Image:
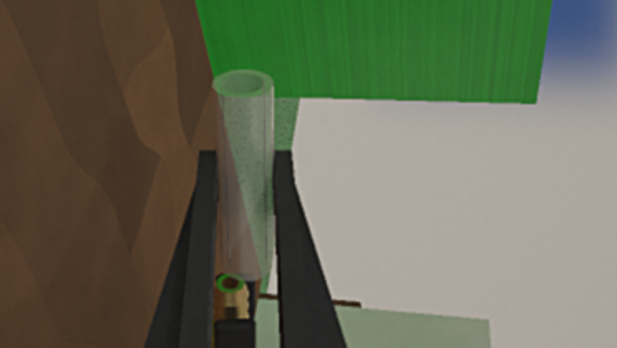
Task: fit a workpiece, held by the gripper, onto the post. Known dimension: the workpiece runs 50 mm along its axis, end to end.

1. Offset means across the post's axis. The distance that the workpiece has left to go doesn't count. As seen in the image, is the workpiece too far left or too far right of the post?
Too far right
